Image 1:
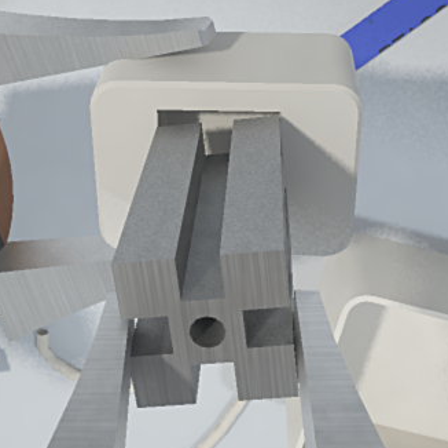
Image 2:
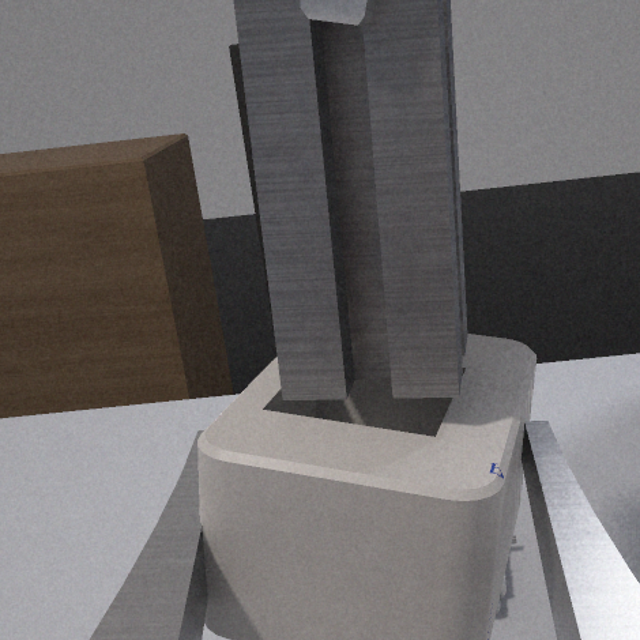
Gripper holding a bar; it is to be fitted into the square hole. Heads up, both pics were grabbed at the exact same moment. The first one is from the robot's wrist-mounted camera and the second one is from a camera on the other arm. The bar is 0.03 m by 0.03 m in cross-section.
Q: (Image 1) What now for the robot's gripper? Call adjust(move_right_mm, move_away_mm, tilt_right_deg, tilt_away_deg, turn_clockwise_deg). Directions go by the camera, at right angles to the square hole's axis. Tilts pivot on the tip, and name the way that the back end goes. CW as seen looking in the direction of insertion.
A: adjust(-1.7, -1.4, 0, 7, 7)
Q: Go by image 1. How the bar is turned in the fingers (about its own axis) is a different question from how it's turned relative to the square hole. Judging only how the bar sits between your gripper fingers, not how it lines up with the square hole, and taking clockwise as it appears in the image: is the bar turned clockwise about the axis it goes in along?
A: No
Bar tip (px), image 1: (224, 178)
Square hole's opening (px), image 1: (219, 165)
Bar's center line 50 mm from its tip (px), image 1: (214, 273)
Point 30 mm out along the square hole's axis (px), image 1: (212, 230)
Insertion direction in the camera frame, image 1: [0.04, -0.50, 0.87]
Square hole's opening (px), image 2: (370, 387)
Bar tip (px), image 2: (381, 365)
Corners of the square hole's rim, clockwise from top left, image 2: (317, 347), (466, 368), (435, 436), (262, 409)
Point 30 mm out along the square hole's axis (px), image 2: (377, 228)
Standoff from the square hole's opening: 3.9 mm
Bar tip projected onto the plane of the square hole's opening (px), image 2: (380, 385)
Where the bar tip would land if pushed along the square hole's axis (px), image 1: (225, 170)
